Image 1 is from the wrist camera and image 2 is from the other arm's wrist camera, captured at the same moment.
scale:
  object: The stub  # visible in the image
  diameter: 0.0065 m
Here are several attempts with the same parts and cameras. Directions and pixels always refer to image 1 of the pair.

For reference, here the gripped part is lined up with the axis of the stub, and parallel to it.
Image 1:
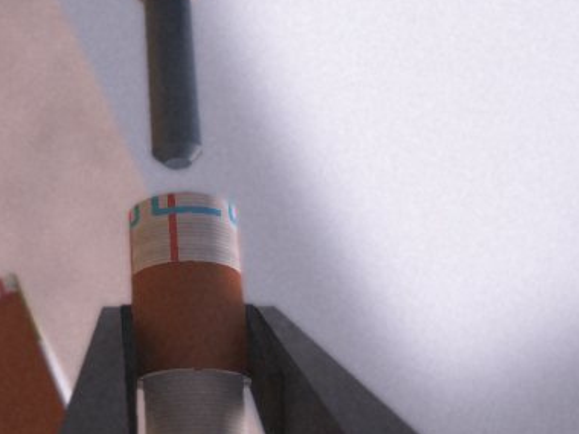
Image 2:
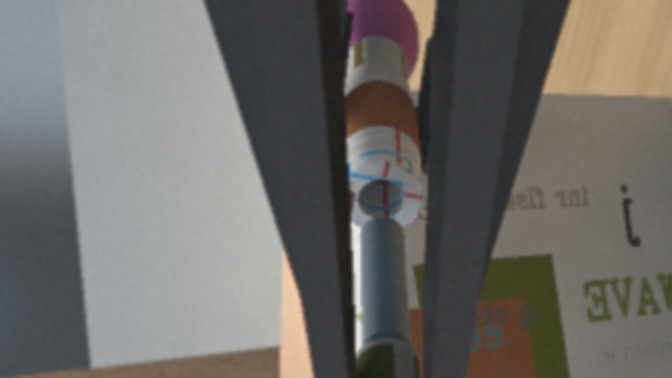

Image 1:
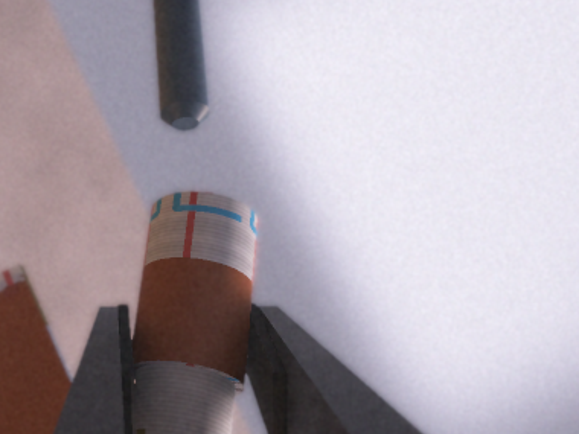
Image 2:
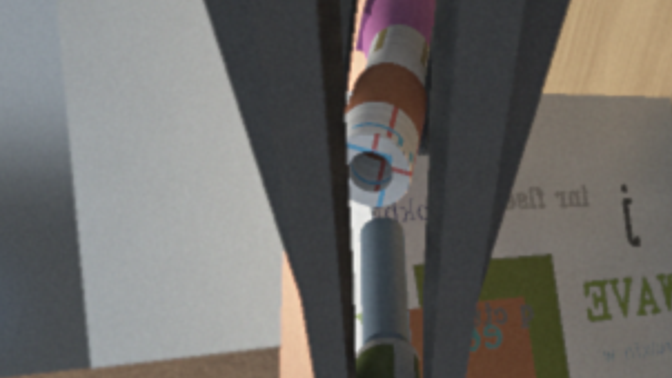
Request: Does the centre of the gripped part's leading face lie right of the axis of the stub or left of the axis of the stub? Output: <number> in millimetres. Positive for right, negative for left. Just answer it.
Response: 1

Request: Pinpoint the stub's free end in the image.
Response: (185,124)

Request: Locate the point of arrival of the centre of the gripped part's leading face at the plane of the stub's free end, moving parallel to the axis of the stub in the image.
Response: (196,124)
